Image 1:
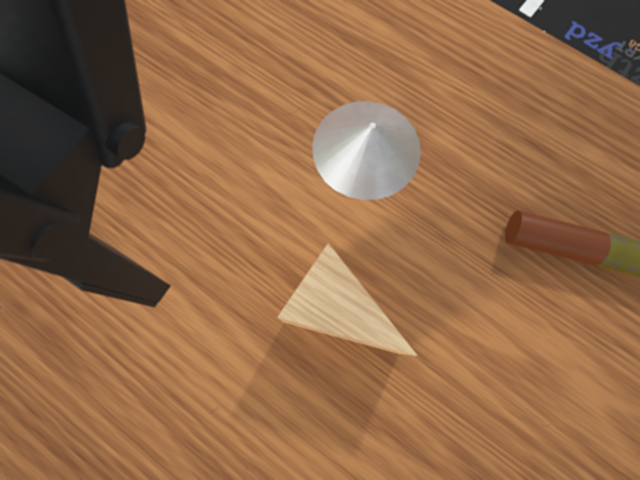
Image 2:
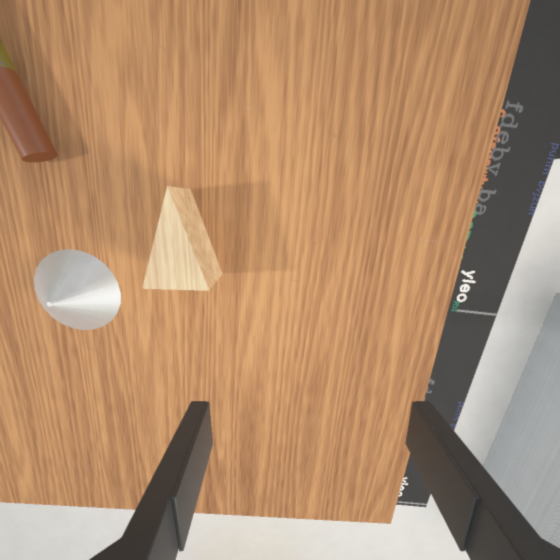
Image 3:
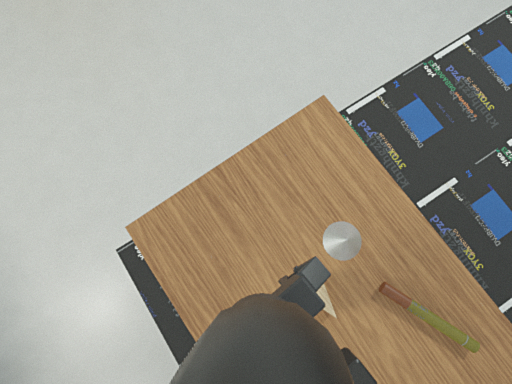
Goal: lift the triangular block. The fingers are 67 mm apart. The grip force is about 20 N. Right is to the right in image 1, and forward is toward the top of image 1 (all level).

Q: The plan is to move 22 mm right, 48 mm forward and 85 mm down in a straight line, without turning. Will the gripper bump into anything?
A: No.
